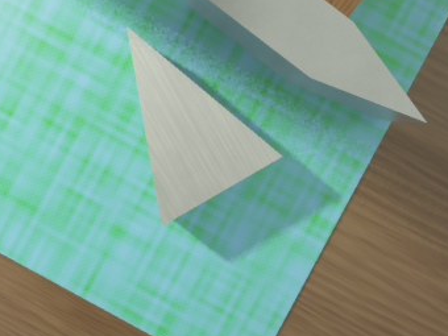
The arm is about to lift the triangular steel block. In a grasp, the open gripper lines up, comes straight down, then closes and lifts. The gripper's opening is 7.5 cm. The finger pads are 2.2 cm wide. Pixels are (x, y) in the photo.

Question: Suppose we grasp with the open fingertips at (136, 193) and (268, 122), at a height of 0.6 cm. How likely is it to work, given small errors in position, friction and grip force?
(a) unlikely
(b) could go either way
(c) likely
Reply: b
